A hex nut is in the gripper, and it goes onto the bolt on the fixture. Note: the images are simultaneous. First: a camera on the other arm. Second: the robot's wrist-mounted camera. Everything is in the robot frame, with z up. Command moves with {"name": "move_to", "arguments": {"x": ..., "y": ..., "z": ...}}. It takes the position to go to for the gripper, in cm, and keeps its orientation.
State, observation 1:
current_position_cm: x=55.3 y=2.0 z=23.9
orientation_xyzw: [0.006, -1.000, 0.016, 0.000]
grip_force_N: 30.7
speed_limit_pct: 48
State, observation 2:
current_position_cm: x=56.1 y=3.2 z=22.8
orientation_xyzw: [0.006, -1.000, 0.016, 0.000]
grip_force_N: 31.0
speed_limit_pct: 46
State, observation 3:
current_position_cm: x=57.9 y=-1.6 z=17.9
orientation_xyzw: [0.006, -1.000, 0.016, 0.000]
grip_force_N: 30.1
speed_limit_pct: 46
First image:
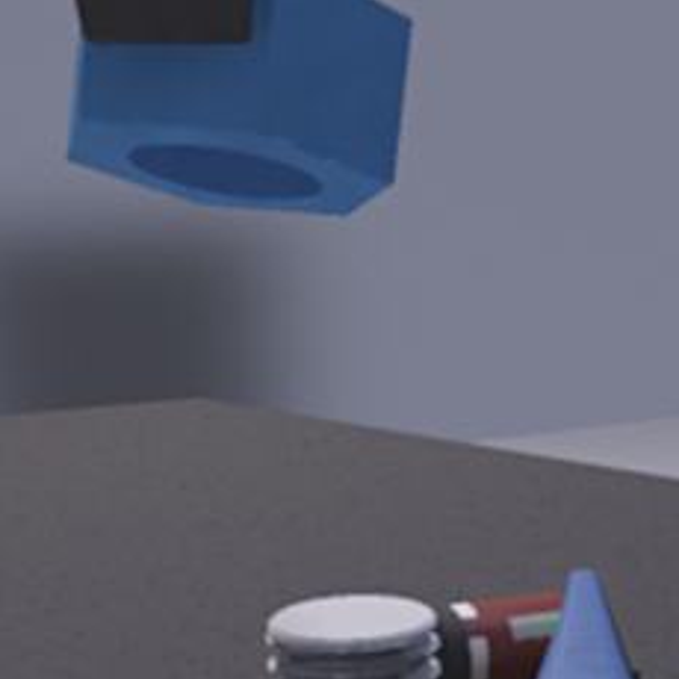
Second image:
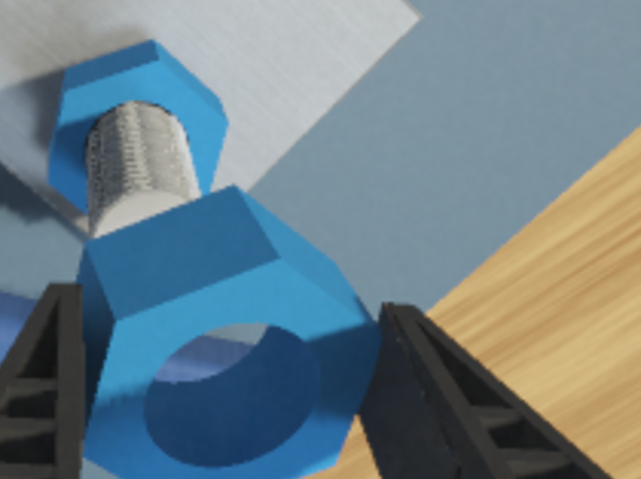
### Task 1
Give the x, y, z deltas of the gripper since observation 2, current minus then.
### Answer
x=1.8 y=-4.8 z=-4.9
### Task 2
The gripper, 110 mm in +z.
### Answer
{"name": "move_to", "arguments": {"x": 57.9, "y": -1.6, "z": 28.9}}
